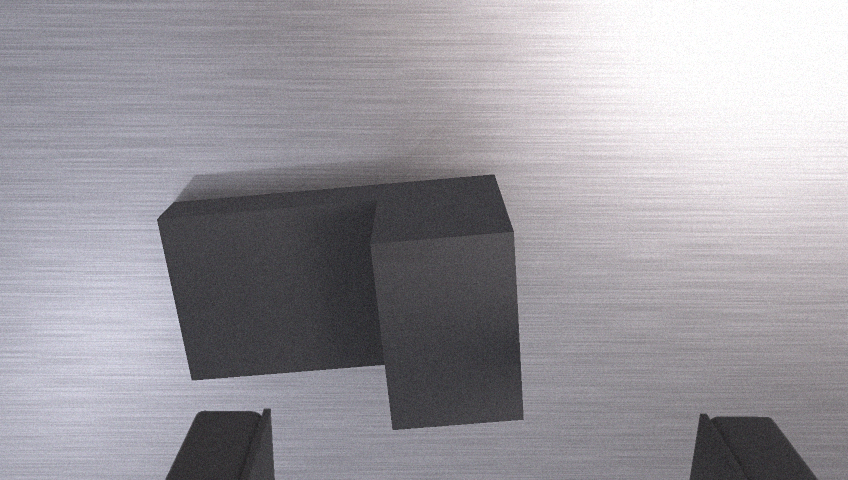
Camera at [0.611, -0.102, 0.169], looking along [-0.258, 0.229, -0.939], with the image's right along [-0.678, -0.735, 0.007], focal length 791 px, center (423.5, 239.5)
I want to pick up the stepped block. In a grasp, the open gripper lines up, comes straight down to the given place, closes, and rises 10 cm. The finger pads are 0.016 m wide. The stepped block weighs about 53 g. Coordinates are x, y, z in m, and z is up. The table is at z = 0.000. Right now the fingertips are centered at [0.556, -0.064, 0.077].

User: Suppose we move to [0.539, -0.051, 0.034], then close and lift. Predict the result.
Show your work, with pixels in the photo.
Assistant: Open fingertips: [327, 414] and [618, 417]
Their height above the table: 0.034 m
Way in: clear.
The fingers overlap it by 0.004 m from their tips.
Width at the pads: 0.026 m
Once gripped, the pads press on it head-on.
Weight: about 53 g
Center of mass: [385, 289], 0.021 m horizontally from the middle of where it's gripped
The pads can hold that.
Answer: It's held firmly, and lifts cleanly.
